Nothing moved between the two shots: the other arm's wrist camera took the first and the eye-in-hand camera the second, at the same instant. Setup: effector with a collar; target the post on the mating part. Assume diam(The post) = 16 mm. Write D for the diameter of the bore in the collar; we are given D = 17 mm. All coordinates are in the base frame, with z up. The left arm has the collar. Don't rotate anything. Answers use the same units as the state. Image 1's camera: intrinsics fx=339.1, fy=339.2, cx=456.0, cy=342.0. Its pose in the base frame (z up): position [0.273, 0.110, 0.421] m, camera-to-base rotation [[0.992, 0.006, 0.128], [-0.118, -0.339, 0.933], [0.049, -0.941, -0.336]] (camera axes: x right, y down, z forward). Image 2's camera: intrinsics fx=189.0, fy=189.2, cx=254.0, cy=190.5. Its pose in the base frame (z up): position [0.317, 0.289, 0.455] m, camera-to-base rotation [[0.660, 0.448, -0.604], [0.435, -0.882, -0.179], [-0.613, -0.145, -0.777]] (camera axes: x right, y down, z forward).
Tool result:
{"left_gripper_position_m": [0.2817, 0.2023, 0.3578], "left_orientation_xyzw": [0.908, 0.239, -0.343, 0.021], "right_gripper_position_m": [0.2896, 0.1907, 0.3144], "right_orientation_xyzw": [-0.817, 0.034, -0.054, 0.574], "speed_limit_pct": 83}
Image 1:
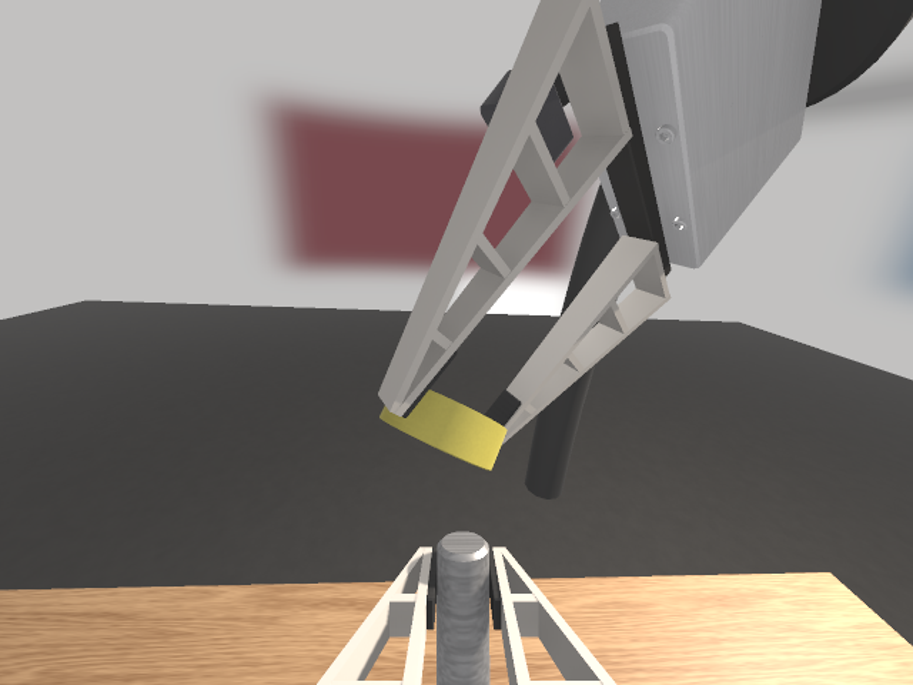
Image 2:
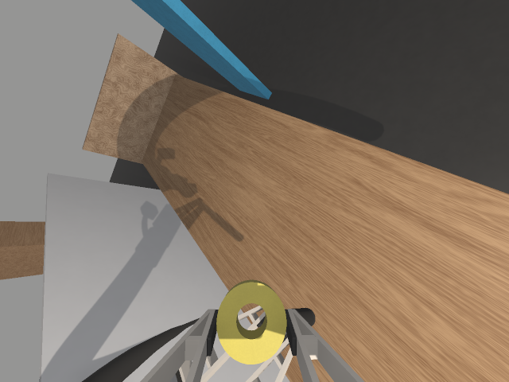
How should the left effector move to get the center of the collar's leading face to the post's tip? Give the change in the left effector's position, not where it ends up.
[0.0087, -0.0137, -0.0264]
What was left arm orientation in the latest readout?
[0.908, 0.239, -0.343, 0.021]
